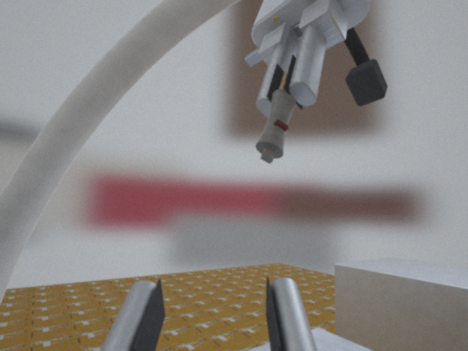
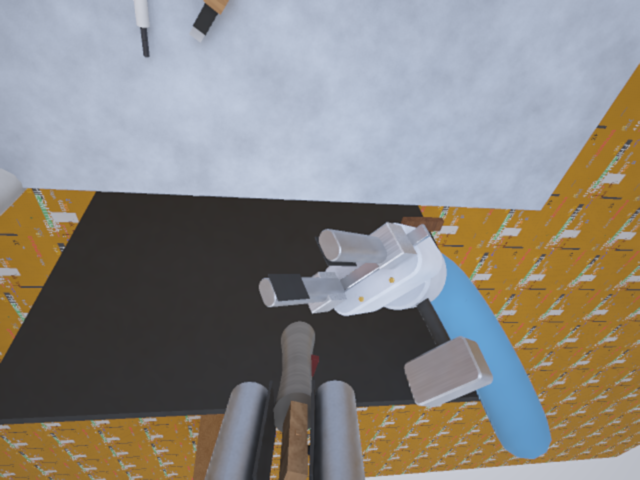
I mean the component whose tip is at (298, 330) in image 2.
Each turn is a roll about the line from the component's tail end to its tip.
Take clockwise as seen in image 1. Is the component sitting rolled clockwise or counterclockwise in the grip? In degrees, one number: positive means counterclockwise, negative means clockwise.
19
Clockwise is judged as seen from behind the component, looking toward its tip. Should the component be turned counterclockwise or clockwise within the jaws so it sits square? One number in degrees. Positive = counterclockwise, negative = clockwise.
19
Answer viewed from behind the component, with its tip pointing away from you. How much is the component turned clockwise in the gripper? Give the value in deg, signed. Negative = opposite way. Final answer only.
19
